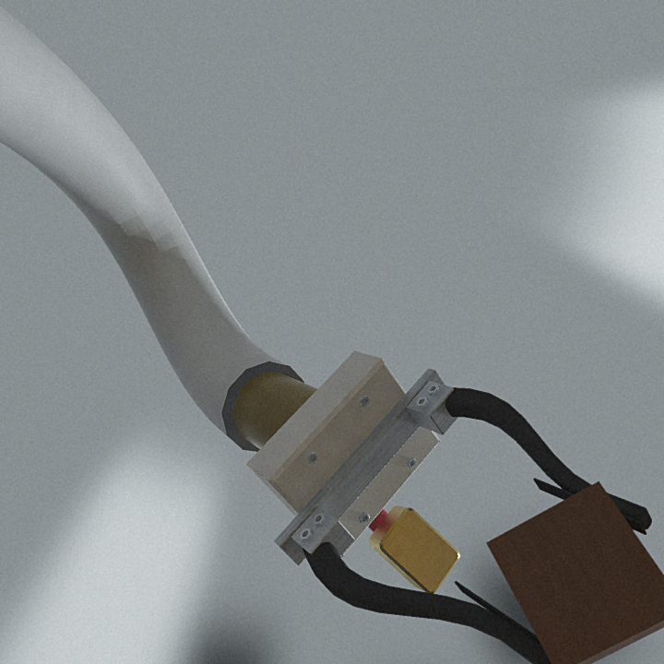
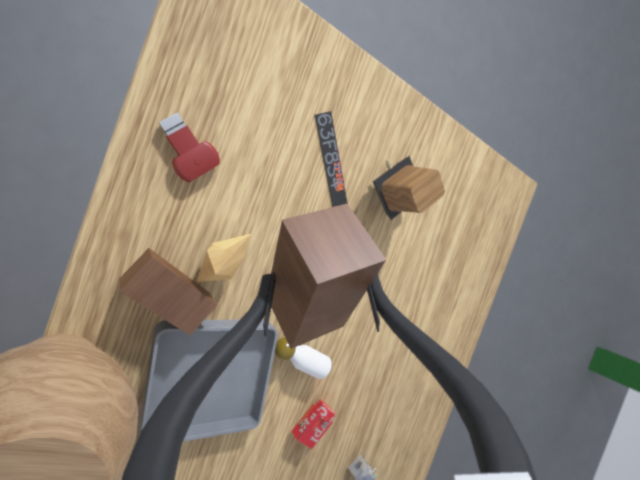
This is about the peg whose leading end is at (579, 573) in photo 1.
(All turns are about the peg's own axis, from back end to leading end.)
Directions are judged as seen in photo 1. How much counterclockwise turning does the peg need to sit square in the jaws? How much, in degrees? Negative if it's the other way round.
26

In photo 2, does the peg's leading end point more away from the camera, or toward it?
Away

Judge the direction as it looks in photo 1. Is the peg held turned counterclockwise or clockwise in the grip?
Clockwise

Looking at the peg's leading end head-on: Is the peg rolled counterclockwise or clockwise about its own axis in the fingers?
Clockwise

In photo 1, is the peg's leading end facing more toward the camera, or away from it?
Toward

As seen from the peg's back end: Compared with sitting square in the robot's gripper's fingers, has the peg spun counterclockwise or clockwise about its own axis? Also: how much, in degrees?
Counterclockwise, 26°
